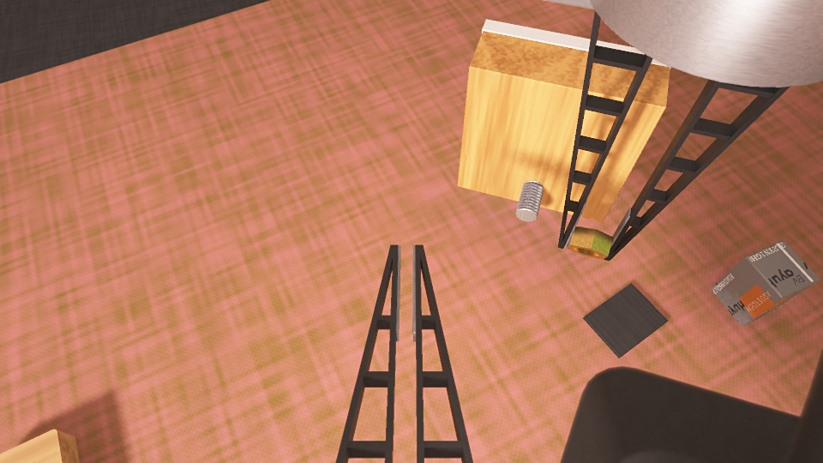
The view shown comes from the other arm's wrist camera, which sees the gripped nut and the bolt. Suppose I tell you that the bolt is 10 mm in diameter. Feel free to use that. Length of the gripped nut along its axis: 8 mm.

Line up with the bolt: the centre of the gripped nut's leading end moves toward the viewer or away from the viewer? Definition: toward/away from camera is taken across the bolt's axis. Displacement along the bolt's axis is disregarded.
away

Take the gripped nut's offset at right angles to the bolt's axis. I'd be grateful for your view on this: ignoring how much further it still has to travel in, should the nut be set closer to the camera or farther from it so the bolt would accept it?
farther

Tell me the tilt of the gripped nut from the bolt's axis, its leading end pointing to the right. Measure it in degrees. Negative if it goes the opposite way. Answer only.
4.8

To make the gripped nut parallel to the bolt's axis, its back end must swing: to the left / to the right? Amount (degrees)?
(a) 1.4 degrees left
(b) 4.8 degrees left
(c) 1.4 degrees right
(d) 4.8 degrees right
d

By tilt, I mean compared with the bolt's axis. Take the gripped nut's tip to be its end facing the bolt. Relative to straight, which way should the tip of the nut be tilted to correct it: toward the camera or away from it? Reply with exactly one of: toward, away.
away

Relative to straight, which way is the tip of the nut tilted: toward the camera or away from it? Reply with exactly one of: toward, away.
toward
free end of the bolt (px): (526, 215)
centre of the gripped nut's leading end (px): (592, 233)
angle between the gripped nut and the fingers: 111.0 degrees
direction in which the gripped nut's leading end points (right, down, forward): [0.33, -0.93, 0.14]
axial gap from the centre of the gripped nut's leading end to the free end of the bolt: 4.8 mm
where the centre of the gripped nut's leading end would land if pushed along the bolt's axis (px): (593, 224)
